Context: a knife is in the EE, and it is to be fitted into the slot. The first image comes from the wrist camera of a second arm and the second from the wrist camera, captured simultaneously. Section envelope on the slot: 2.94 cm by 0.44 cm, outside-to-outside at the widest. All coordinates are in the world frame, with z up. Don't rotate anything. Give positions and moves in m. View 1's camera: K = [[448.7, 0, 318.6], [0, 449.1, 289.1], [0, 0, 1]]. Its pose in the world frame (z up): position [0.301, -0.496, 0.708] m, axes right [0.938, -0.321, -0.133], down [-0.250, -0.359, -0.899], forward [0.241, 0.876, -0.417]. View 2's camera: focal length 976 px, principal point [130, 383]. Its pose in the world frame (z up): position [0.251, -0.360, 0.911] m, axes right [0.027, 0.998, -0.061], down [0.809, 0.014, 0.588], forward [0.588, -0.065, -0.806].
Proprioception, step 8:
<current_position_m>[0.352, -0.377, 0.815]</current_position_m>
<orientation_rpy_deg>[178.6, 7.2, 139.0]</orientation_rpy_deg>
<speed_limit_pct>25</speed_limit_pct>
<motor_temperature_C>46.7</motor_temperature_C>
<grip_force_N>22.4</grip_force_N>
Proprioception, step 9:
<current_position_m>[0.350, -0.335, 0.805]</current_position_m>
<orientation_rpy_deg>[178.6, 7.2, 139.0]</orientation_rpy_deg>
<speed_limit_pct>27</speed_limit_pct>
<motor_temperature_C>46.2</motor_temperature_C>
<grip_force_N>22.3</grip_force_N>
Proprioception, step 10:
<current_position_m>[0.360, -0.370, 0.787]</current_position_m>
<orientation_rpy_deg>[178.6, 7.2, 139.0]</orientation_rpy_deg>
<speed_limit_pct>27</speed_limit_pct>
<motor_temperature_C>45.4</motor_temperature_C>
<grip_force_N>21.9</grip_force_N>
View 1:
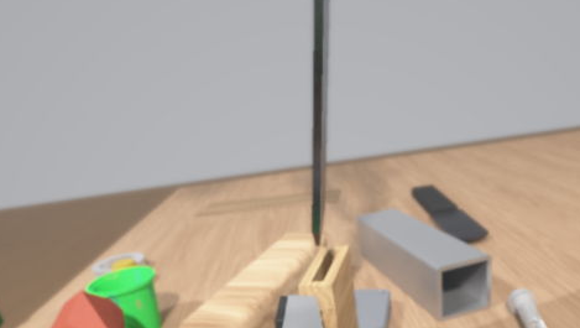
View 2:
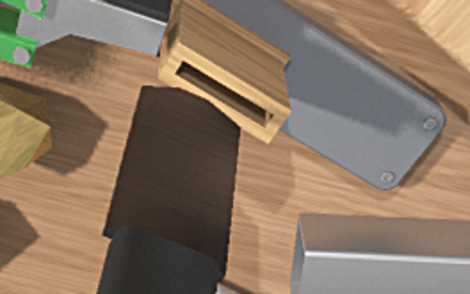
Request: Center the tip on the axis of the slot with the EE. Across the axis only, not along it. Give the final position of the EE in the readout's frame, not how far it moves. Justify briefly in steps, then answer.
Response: Now at [0.360, -0.370, 0.787]
Move by [0.004, 0.009, 0.000]
x: 0.360 + 0.004 = 0.364
y: -0.370 + 0.009 = -0.361
z: 0.787 + 0.000 = 0.787
Final answer: [0.364, -0.361, 0.787]
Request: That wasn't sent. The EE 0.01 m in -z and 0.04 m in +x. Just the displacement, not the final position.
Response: [0.040, 0.000, -0.010]
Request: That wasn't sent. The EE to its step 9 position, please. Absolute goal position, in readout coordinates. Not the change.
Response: [0.350, -0.335, 0.805]
